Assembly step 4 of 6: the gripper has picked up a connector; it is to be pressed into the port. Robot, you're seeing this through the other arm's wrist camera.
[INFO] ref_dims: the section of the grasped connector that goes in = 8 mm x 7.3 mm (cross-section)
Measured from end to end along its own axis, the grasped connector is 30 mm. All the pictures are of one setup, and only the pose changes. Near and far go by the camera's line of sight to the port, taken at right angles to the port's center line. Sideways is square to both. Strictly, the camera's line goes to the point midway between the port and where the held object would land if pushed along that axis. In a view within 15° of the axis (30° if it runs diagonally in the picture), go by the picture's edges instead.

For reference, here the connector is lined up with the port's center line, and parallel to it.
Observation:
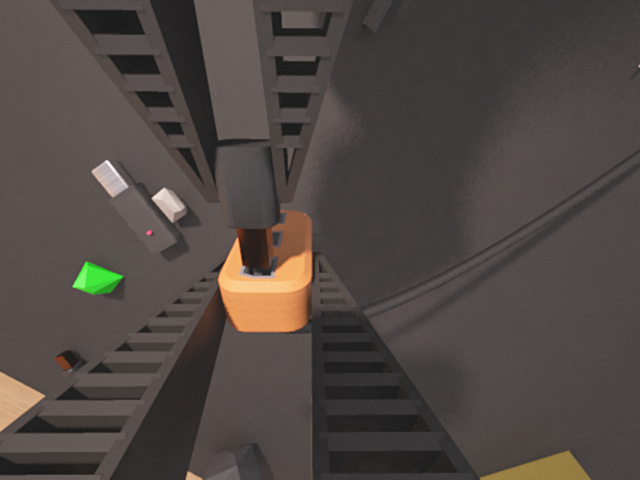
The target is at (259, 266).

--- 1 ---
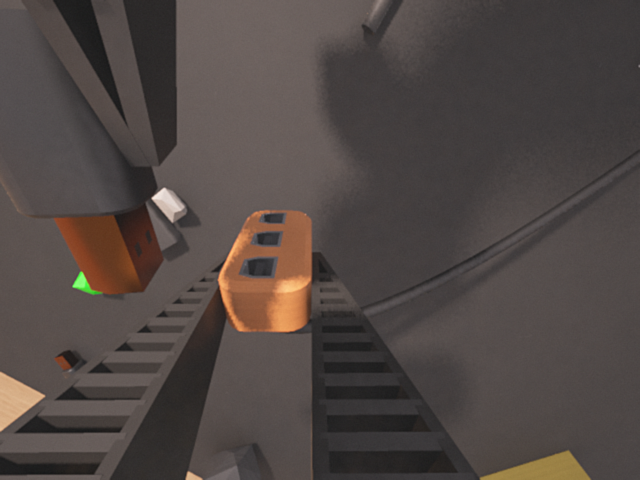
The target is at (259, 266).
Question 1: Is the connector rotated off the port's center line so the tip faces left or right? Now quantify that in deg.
1° left
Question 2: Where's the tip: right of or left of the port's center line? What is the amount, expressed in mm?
23.1 mm left
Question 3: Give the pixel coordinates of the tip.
(129, 277)
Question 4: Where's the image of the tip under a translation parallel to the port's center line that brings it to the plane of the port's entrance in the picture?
(162, 353)

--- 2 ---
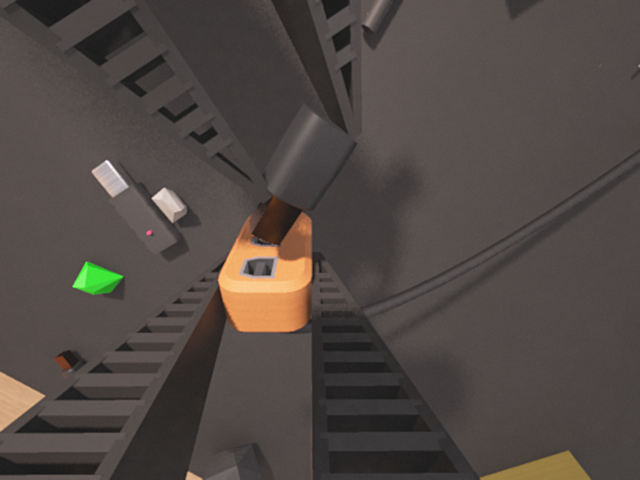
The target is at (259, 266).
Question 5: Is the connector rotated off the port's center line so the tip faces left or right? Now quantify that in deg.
32° left
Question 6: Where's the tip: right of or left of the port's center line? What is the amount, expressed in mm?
2.0 mm right
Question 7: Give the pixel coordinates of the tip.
(263, 232)
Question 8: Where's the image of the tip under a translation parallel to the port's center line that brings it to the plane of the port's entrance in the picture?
(266, 267)

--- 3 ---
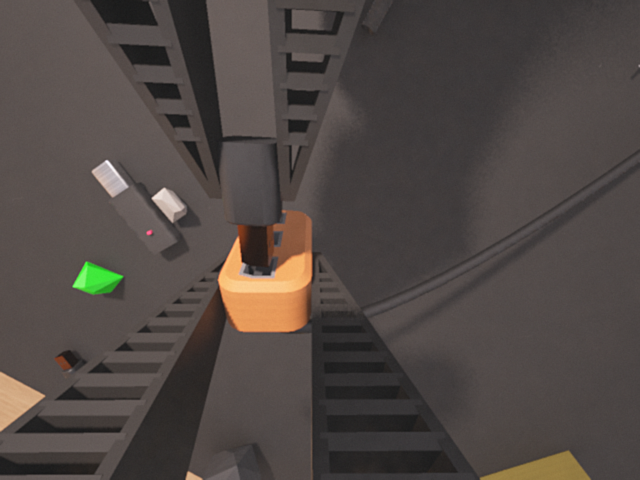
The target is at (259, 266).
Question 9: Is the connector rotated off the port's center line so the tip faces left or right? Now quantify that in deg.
2° left
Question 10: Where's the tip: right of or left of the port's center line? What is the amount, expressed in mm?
0.0 mm
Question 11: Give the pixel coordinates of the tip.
(257, 258)
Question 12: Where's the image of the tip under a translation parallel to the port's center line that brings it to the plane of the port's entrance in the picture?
(258, 266)

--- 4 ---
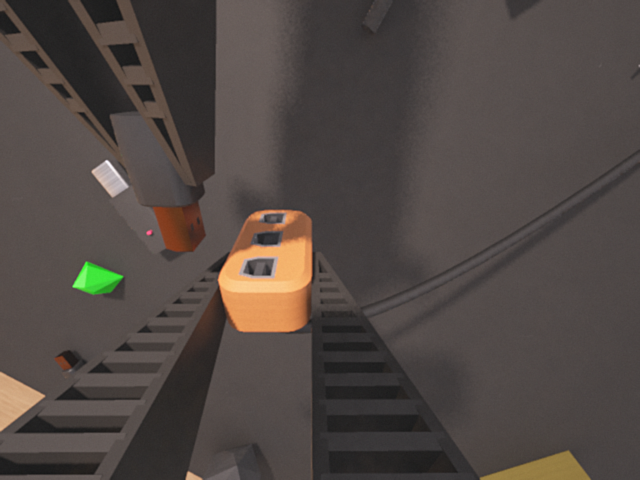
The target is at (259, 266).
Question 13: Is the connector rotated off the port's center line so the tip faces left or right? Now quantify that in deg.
0°
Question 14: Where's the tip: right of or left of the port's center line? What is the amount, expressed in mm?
16.7 mm left
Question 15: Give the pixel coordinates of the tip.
(186, 243)
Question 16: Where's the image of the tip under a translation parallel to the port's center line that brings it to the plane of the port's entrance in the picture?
(192, 267)

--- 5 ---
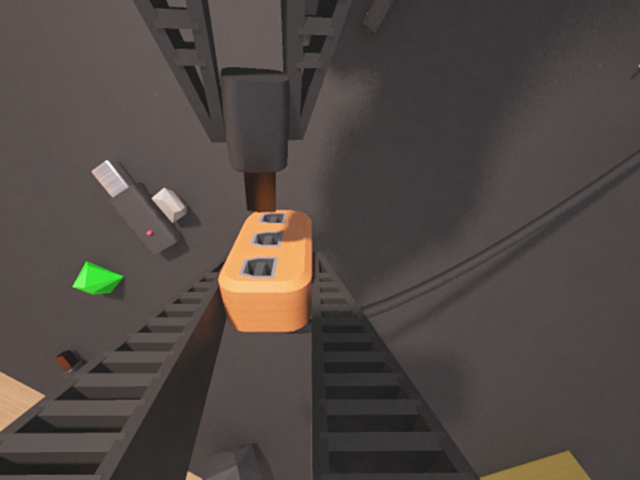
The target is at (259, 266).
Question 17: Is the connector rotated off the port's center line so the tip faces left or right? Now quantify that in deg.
2° left
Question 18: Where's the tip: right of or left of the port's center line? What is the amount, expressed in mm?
2.2 mm right
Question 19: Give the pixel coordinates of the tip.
(260, 204)
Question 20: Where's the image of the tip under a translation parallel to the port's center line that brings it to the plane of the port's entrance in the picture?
(265, 252)
